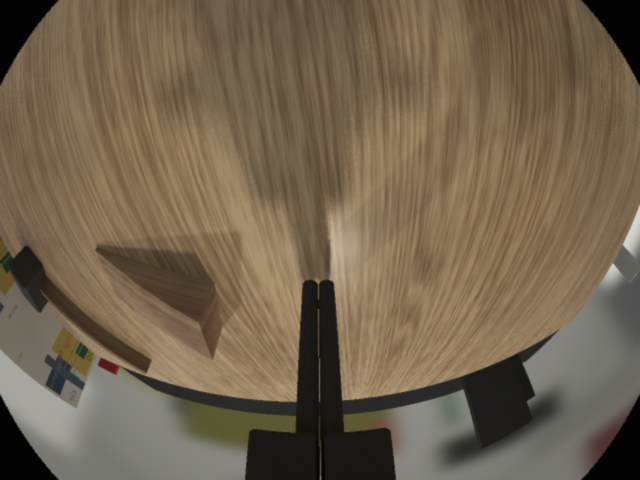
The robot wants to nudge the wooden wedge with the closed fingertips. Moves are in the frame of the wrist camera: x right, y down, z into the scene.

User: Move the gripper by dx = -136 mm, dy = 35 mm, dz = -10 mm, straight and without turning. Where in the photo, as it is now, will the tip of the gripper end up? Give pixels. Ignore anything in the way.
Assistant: [112, 332]

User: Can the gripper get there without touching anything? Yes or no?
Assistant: No
